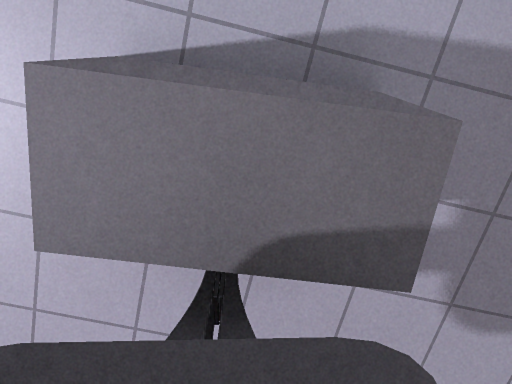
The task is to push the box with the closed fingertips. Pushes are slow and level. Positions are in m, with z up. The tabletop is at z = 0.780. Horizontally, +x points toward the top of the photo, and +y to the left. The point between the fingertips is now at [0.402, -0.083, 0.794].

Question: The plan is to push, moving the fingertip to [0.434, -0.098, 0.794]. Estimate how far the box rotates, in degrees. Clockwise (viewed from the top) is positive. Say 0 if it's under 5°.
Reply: -12

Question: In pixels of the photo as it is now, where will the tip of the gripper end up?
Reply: [275, 176]

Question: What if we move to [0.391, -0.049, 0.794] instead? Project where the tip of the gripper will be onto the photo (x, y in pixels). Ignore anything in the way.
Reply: [110, 314]

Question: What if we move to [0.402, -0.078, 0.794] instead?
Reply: [202, 281]

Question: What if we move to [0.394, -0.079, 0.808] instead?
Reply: [201, 338]

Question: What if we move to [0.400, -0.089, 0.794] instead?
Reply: [241, 288]

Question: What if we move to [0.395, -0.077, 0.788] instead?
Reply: [205, 293]
